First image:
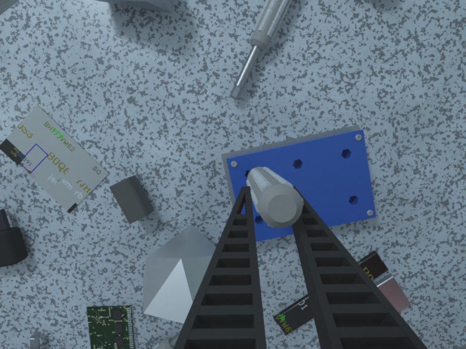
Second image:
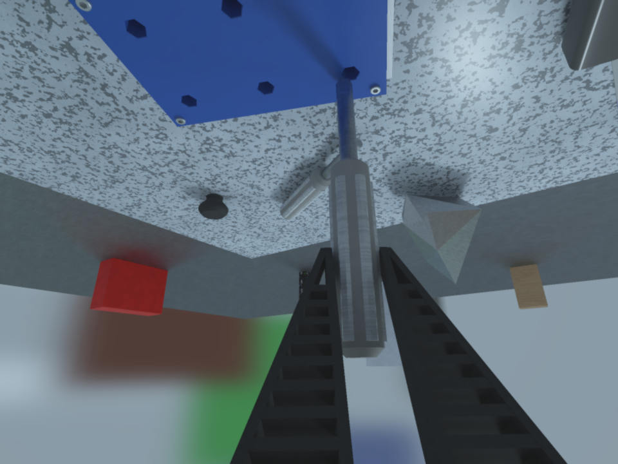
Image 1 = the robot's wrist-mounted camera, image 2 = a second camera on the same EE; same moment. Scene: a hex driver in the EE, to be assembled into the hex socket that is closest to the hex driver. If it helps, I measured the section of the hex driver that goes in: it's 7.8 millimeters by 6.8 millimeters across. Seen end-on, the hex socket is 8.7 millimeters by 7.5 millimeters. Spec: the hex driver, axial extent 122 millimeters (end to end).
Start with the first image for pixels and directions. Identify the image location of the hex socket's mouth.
(249, 174)
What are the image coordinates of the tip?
(253, 171)
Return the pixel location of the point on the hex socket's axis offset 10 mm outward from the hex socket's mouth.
(250, 176)
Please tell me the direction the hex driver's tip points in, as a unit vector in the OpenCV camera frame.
[0.00, -0.12, 0.99]
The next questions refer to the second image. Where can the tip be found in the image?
(343, 83)
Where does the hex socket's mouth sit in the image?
(350, 73)
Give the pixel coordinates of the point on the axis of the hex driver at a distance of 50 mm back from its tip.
(349, 174)
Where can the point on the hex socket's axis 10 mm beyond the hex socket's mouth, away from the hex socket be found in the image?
(351, 90)
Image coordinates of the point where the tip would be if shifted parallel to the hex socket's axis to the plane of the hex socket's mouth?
(343, 79)
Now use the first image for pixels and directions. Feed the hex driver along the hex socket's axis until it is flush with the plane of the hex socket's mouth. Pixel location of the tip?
(253, 170)
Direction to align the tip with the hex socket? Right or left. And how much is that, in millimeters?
Left, 2.8 mm
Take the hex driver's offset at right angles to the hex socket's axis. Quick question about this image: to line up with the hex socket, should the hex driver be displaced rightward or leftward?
It should be displaced leftward.
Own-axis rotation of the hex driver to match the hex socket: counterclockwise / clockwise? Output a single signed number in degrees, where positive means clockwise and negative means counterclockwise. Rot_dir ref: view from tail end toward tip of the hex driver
-12
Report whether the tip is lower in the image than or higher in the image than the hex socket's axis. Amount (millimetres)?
Higher, 3.2 mm
